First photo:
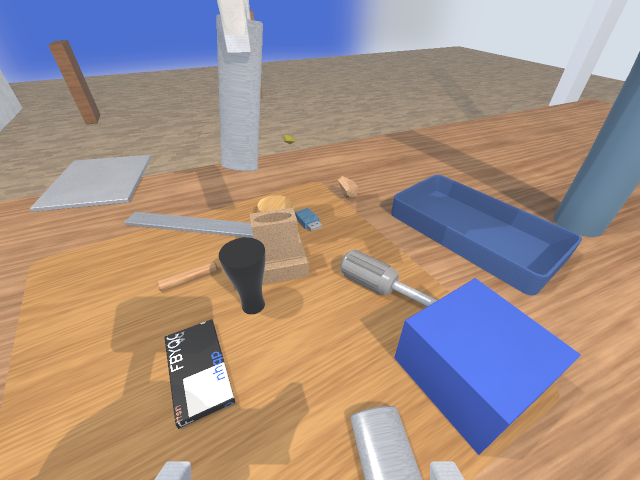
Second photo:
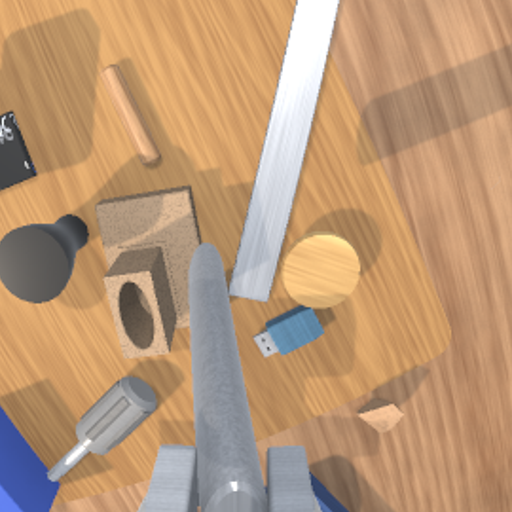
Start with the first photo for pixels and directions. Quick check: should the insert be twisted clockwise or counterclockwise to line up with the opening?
counterclockwise
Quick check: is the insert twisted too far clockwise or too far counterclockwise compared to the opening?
clockwise
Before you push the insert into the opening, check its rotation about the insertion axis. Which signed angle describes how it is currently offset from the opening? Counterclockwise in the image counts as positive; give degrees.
-10°
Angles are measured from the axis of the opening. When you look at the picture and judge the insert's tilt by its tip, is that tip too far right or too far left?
The tip is too far left.
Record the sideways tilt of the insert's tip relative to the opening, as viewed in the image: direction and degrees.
Left, 9°
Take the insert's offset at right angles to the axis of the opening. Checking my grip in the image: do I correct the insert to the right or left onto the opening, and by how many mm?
Right, 22 mm
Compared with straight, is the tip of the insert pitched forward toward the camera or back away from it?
The tip is pitched forward toward the camera.
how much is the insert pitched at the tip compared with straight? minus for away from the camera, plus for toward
+3°
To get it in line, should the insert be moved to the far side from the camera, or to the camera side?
To the camera side, 36 mm.
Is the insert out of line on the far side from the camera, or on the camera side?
On the far side from the camera, 36 mm.
